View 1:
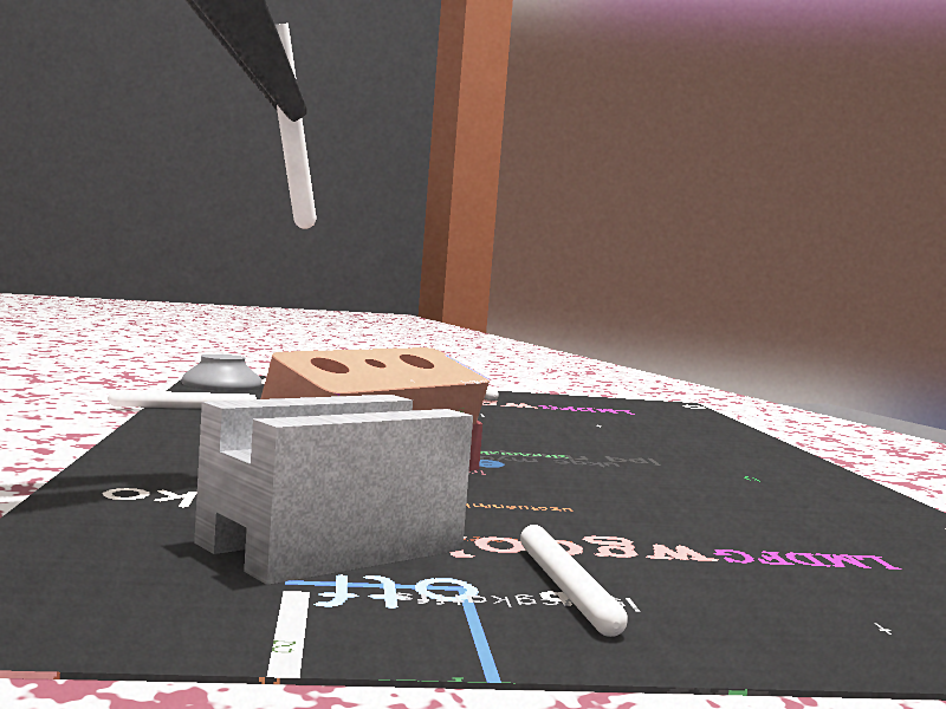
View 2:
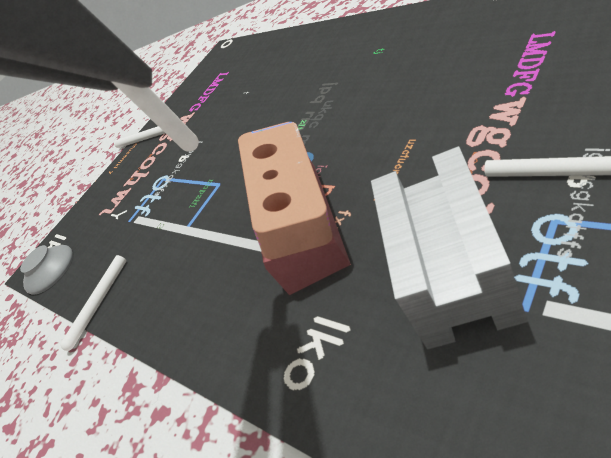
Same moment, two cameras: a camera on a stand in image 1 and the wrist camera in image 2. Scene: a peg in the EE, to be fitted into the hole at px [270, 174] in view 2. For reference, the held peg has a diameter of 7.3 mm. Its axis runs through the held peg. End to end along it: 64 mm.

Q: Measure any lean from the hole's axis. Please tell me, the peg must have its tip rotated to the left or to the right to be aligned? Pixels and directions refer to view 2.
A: To the left.
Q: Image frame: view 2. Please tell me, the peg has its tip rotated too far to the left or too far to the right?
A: Too far to the right.
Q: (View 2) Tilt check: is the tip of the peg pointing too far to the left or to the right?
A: right
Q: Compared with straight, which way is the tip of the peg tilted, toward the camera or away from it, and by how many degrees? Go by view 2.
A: Away from the camera, 16°
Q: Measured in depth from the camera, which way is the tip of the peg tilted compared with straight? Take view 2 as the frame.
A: Away from the camera
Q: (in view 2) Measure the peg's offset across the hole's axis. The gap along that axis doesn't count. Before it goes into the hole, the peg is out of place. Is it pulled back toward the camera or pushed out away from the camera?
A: Pulled back
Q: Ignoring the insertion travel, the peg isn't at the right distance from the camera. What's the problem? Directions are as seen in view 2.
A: It's too close to the camera.
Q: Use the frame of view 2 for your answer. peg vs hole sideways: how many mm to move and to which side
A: 27 mm, right
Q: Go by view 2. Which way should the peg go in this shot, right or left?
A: It should go right.
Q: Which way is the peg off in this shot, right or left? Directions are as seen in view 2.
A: It's off to the left.
